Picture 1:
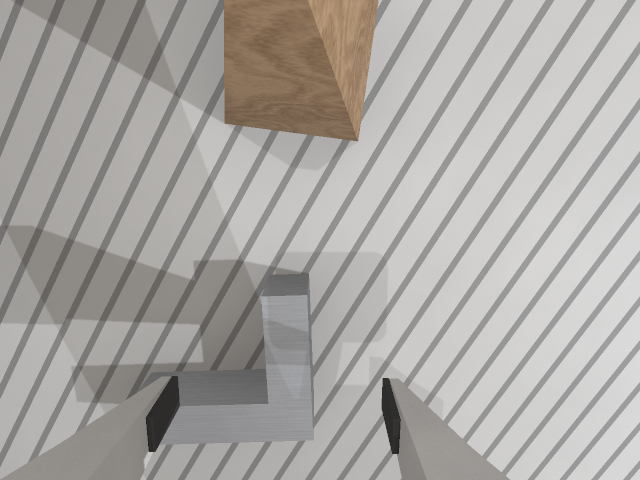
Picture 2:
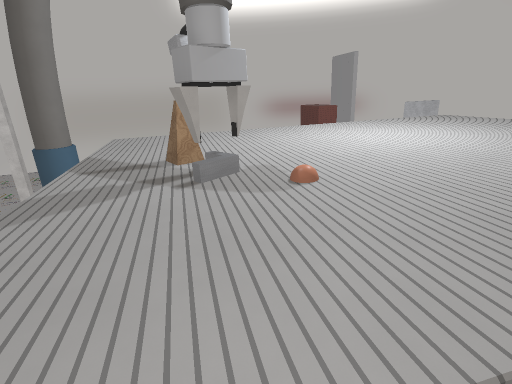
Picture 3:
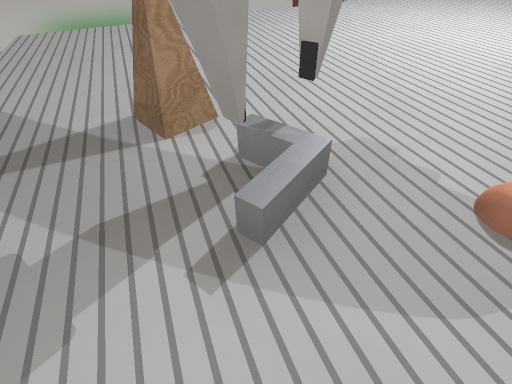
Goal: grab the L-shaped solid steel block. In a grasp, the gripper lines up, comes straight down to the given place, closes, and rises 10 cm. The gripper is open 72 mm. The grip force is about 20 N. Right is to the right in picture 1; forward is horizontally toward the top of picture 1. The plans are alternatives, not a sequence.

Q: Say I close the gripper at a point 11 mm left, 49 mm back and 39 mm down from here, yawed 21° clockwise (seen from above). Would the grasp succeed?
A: No

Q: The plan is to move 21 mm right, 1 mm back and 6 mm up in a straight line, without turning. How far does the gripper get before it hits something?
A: All the way

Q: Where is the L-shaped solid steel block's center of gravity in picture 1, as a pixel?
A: (250, 378)

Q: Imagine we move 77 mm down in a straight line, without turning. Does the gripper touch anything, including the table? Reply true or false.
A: true

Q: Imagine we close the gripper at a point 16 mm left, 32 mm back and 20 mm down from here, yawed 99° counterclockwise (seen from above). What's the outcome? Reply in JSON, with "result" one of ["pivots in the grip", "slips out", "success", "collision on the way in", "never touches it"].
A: {"result": "never touches it"}

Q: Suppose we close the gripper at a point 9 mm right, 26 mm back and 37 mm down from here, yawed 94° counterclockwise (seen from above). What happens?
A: A finger hits the L-shaped solid steel block on the way in.

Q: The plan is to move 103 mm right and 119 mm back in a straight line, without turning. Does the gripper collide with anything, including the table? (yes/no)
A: no

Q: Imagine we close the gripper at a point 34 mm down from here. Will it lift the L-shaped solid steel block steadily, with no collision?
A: Yes.

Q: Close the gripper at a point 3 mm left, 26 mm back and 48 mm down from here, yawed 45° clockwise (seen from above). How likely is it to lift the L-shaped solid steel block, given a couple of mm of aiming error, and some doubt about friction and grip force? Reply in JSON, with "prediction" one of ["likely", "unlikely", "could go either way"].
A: {"prediction": "likely"}

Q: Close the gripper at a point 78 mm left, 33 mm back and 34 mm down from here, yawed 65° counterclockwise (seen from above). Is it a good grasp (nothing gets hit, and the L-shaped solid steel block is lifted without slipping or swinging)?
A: No.

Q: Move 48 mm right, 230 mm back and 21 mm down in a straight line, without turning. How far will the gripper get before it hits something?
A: All the way
